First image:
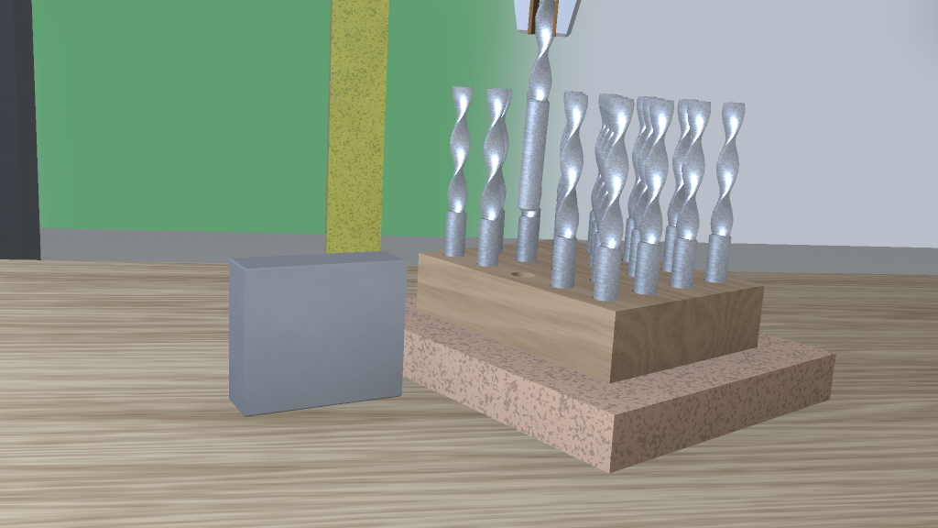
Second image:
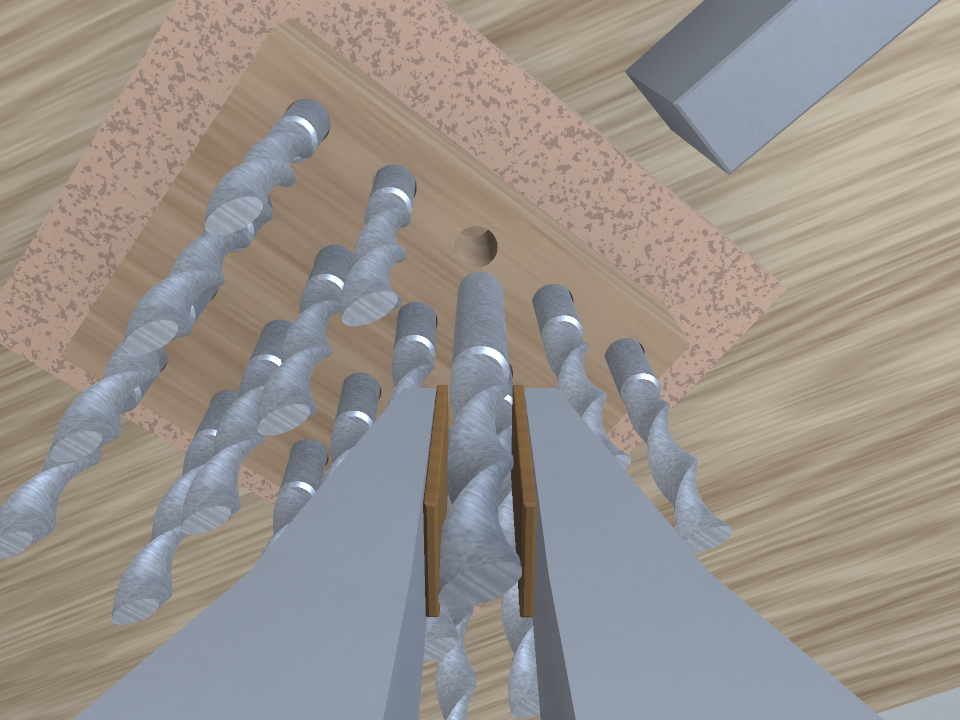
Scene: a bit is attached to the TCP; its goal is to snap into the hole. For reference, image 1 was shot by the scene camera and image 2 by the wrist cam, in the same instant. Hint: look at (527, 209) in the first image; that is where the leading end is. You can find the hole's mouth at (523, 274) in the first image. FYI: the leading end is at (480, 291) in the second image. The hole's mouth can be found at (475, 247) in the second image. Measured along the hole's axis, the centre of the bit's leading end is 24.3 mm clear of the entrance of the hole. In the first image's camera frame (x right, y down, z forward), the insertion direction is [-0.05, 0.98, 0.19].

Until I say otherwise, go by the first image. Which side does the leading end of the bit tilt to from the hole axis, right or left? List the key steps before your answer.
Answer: Leading end at (527, 209)
50 mm back along its center line: (541, 70)
If it were straight, that would be at (537, 69)
The difference has a component of 4.3 px right
At about 2.84 px/mm, that's 4.3 / 2.84 = 1.5 mm
Its tail end leans asin(1.5 / 50) = 2° that way, so its leading end points left
Final answer: left
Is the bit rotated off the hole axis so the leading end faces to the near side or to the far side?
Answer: far side
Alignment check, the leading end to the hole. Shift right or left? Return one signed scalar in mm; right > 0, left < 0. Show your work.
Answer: Leading end at (527, 209), hole at (523, 274)
Gap along the axis ≈ 24.3 mm
Pushed straight in, it lands at (523, 274)
Its miss has a component of 0.4 px right
Scale that way ≈ 2.71 px/mm
Offset = 0.4 / 2.71 = 0.1 mm
Final answer: -0.1
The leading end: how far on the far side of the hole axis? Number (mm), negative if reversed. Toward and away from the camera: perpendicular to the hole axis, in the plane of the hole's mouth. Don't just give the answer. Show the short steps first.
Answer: The first image: leading end at (527, 209), hole at (523, 274)
The second image: leading end at (480, 291), hole at (475, 247)
Let g be the gap along the axis, d the offset away from the first image's camera, and s the offset to the right in the first image
s ≈ 0.1 mm
In the first image it looks 23.9 mm out along the axis: 0.98 g + 0.21 d = 23.9
In the second image it looks 8.0 mm out along the axis: 0.3 g + 0.95 d + 0.04 s = 8.0
Solving: g = 24.2 mm, d = 0.8 mm
Final answer: +0.8
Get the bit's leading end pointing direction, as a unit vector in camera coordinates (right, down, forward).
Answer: [-0.08, 0.96, 0.26]
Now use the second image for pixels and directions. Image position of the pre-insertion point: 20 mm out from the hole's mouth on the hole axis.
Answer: (479, 279)
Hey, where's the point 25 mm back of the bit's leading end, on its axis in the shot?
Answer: (480, 339)
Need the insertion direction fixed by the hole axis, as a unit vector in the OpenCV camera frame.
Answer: [-0.04, -0.41, 0.91]
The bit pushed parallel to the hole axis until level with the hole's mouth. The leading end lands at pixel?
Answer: (475, 250)
